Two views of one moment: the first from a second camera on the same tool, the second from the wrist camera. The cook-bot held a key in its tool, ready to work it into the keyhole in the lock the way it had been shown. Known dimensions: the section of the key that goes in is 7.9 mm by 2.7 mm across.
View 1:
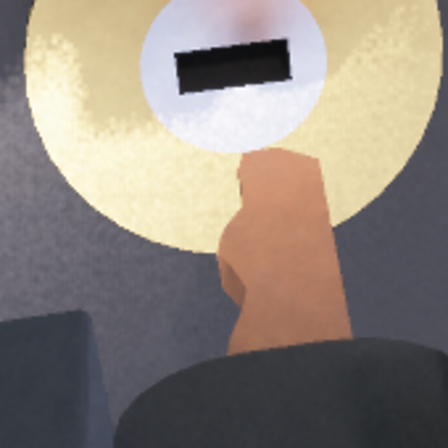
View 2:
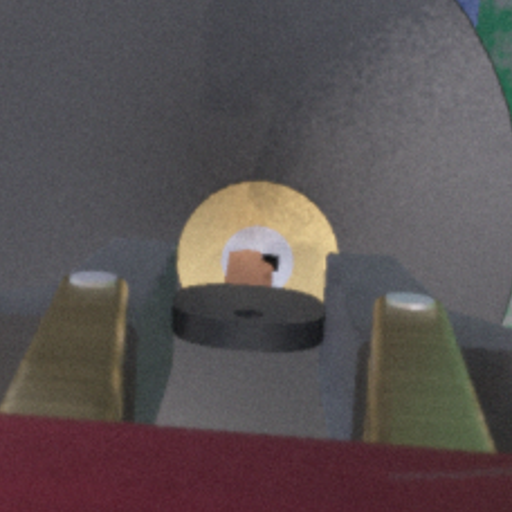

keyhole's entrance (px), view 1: (233, 66)
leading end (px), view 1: (262, 167)
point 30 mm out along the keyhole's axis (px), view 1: (253, 245)
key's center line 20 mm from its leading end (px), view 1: (279, 298)
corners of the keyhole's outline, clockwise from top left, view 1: (173, 52), (287, 37), (292, 79), (179, 94)
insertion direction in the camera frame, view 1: [0.01, -0.54, 0.84]
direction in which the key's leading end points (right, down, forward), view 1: [0.01, -0.54, 0.84]
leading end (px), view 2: (251, 257)
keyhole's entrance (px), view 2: (257, 261)
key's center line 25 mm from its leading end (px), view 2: (249, 289)
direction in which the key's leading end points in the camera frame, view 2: [0.09, -0.12, 0.99]
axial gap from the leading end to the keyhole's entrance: 11.8 mm
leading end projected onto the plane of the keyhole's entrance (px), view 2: (252, 245)
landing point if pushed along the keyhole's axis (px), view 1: (254, 102)
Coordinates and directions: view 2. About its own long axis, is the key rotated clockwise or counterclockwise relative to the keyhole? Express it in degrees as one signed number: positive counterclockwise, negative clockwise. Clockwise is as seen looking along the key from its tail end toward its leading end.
1
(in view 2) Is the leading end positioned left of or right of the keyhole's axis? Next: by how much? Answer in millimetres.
1.0 mm left
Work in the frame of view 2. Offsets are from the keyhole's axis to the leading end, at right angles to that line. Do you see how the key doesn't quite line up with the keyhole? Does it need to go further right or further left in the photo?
It needs to go further right.
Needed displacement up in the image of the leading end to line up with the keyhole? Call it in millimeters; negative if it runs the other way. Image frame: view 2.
-3.1
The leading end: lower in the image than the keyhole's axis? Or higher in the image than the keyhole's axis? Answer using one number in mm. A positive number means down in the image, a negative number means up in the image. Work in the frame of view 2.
-3.1
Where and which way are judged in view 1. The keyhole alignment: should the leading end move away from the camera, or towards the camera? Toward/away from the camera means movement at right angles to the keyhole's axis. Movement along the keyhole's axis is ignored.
towards
